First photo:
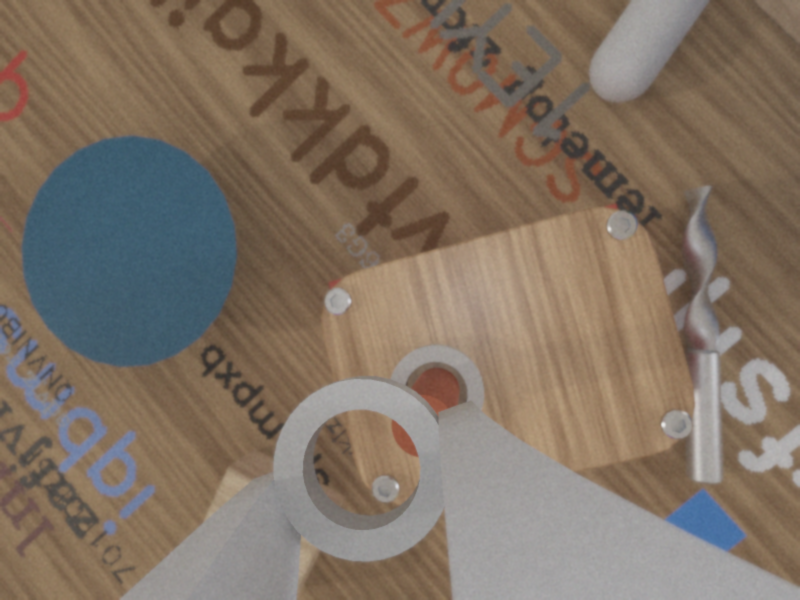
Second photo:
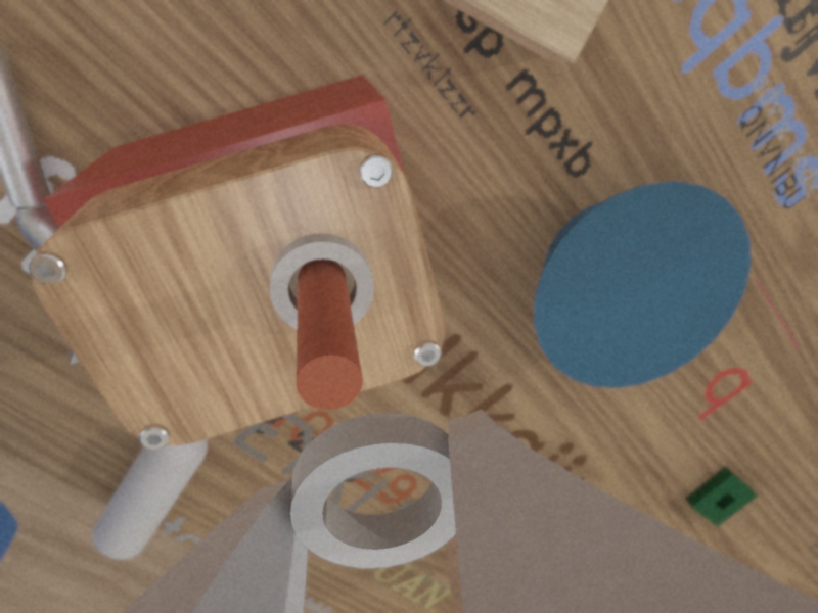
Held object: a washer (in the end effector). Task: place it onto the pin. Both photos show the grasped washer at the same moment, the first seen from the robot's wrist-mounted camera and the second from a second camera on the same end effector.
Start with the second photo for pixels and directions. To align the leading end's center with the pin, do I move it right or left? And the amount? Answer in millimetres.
4.8 mm left

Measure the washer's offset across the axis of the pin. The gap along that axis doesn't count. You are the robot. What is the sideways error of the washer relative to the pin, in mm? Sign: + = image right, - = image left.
+4.8 mm

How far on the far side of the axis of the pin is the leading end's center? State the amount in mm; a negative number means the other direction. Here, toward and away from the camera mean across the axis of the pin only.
0.5

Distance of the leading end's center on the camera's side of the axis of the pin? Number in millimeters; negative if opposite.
-0.5

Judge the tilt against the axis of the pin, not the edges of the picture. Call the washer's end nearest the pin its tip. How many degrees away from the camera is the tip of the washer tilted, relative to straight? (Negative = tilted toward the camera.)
-3°

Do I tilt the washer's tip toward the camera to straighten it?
No.
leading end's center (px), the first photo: [367, 459]
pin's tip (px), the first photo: [422, 426]
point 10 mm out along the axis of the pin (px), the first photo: [416, 443]
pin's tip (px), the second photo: [329, 383]
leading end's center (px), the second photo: [379, 476]
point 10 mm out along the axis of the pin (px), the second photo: [333, 428]
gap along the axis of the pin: 19.1 mm
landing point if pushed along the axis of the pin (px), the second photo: [363, 381]
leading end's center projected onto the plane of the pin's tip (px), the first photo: [391, 424]
